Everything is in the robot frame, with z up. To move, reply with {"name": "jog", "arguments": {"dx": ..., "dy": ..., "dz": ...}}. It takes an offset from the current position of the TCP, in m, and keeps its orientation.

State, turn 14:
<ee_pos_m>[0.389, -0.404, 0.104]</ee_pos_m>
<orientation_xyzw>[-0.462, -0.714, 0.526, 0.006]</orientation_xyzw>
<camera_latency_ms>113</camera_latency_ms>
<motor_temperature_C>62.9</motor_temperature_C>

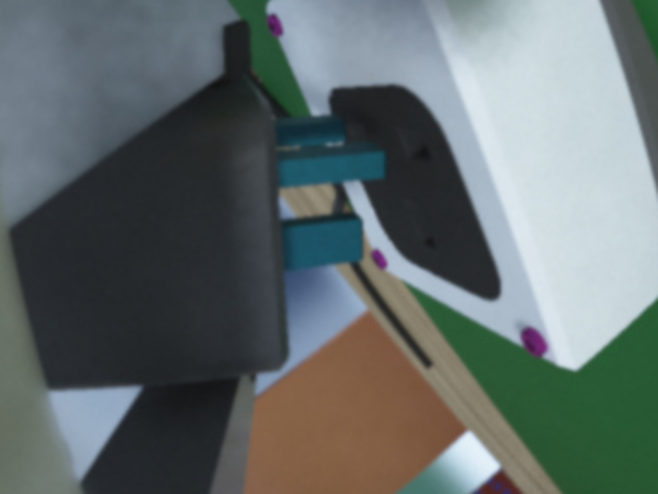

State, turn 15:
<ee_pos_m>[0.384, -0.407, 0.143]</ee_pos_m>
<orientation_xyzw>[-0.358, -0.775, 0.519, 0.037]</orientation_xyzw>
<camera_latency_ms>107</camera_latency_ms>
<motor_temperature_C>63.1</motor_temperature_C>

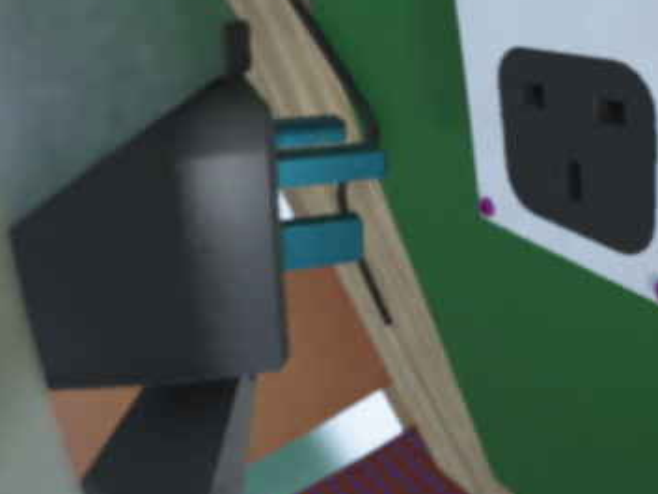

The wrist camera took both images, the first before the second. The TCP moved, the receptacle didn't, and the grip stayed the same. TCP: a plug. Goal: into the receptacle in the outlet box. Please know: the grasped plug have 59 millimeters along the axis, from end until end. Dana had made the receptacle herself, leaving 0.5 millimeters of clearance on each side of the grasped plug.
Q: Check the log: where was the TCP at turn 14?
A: [0.389, -0.404, 0.104]
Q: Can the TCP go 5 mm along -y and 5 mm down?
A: {"name": "jog", "arguments": {"dx": 0.000, "dy": -0.005, "dz": -0.005}}
